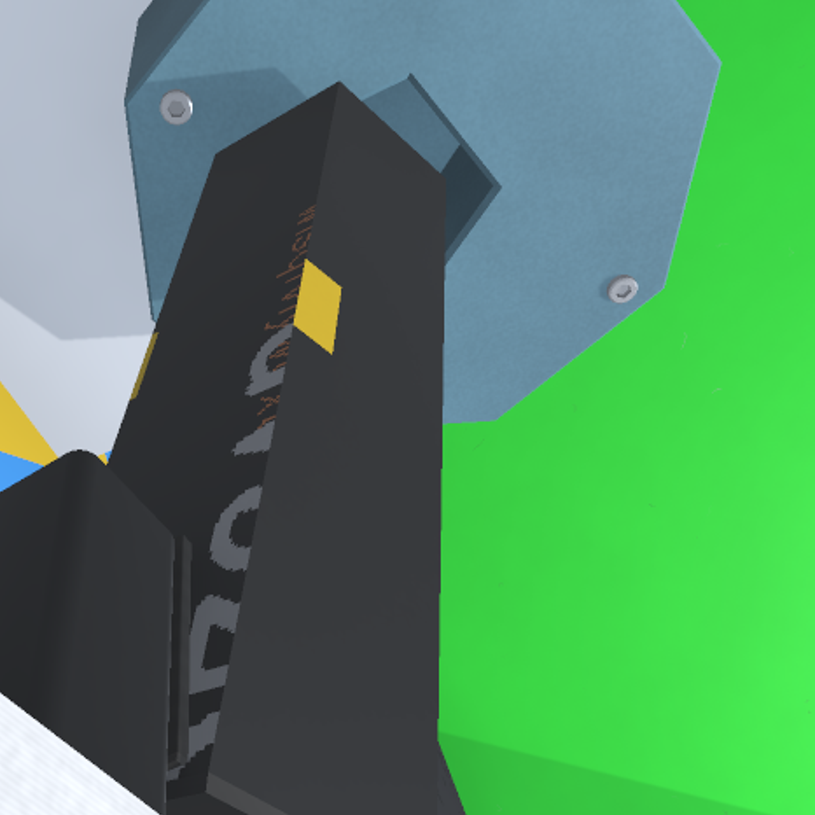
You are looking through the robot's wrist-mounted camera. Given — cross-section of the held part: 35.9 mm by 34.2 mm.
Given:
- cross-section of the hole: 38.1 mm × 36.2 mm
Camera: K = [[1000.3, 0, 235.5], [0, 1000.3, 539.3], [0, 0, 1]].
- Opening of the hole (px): [372, 205]

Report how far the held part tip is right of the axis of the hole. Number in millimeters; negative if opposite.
-7

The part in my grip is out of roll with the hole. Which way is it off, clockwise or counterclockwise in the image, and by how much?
Counterclockwise, by 8°.

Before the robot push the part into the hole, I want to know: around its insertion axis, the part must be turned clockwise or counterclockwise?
Clockwise
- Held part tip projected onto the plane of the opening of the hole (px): [323, 185]
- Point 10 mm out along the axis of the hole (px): [380, 231]
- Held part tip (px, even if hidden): [326, 198]

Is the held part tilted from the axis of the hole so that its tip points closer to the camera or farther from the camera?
Closer

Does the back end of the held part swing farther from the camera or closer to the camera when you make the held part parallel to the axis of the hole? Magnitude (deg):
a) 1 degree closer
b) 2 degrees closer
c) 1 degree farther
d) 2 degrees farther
b
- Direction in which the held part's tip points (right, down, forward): [0.15, -0.72, 0.67]

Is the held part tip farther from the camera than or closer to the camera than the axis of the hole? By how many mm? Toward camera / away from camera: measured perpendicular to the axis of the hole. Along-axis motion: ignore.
6 mm closer

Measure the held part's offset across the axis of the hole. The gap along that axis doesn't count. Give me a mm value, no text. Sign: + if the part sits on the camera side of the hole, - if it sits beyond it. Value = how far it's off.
6
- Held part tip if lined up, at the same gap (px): [376, 217]
